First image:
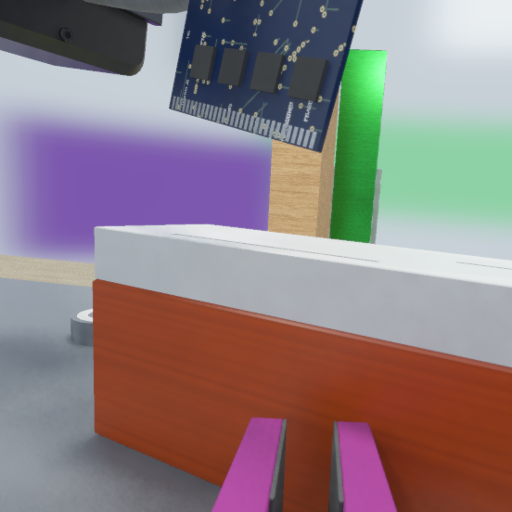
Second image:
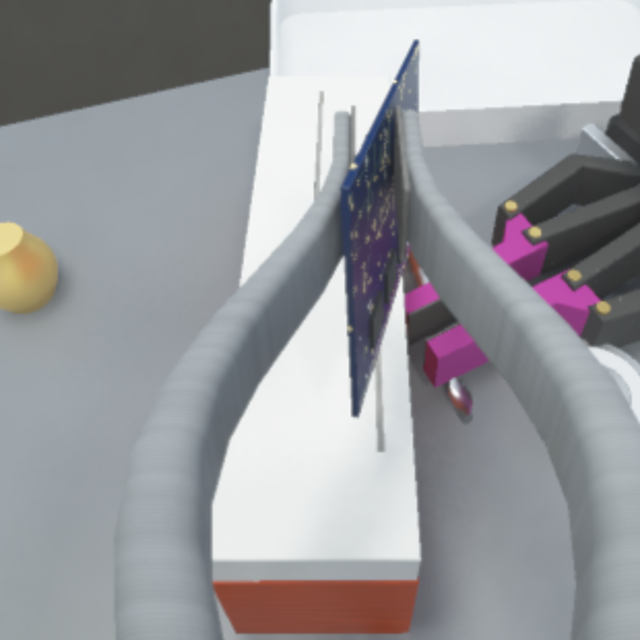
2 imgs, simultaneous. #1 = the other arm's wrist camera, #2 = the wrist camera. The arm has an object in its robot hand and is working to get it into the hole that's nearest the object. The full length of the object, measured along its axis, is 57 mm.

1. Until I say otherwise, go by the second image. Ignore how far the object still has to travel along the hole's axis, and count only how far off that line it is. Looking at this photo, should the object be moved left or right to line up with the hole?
It should be moved left.
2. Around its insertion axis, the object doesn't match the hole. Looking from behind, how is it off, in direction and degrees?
Clockwise by 15°
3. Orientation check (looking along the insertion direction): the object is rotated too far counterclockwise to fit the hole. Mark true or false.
False
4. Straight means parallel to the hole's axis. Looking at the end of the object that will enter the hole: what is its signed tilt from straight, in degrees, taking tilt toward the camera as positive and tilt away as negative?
12°
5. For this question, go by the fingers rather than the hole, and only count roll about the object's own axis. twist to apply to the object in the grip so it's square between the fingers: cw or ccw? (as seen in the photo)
ccw
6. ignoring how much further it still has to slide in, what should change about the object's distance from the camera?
make it farther
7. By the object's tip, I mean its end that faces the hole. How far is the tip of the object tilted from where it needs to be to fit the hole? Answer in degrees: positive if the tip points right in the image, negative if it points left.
+2°
